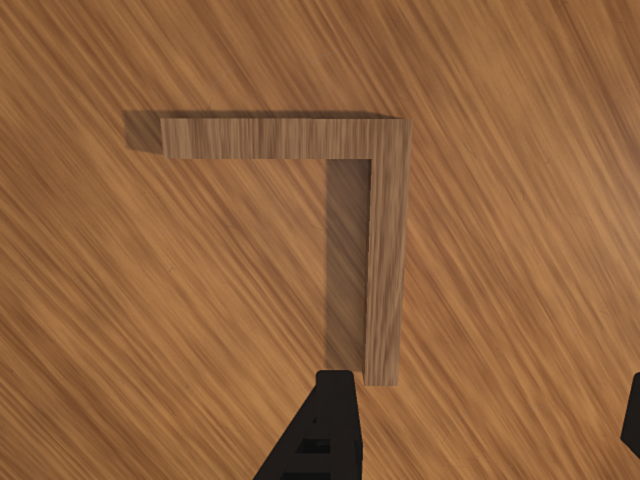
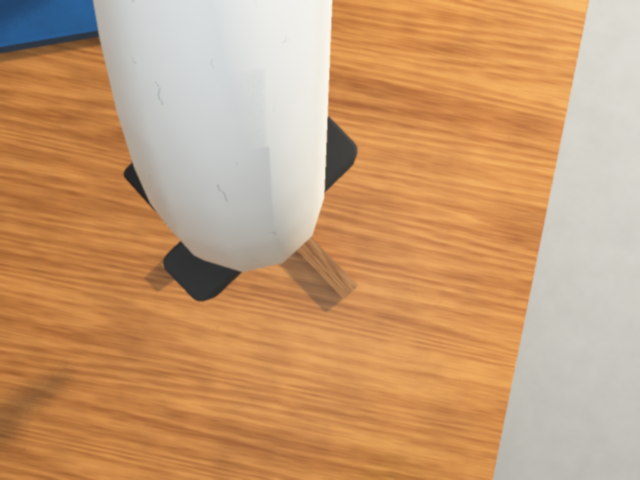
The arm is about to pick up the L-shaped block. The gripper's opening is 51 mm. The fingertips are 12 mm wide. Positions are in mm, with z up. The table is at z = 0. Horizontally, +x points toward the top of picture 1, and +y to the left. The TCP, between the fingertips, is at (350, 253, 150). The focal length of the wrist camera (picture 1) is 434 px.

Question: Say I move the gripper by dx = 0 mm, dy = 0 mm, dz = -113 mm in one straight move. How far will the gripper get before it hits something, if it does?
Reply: All the way

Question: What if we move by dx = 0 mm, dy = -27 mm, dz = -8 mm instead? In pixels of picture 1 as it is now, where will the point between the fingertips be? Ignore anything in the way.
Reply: (605, 381)

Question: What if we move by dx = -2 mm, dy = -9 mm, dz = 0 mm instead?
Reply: (537, 416)

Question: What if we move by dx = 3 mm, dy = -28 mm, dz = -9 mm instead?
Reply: (612, 365)

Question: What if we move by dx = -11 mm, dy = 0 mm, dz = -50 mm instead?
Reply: (423, 334)

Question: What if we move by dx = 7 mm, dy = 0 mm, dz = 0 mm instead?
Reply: (492, 373)

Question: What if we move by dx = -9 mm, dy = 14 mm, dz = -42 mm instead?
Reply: (380, 342)

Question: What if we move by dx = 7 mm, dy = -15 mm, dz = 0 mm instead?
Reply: (577, 370)

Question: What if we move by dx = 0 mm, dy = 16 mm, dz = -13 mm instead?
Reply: (390, 366)
